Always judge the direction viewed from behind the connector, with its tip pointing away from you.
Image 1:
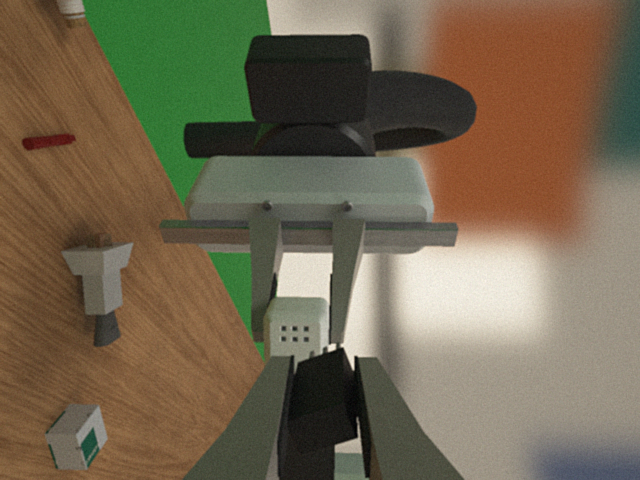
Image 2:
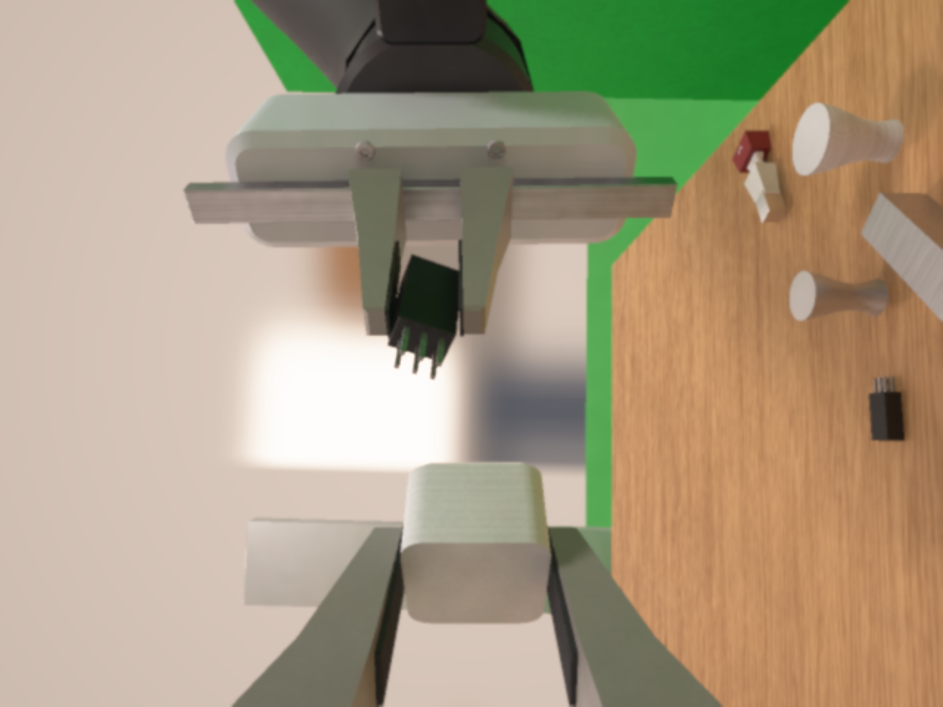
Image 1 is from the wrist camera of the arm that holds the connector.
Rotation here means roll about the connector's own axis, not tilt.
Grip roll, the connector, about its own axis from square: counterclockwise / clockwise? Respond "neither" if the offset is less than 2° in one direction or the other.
Counterclockwise
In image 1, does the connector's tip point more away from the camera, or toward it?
Away
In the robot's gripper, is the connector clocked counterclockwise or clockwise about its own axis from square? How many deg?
22° counterclockwise
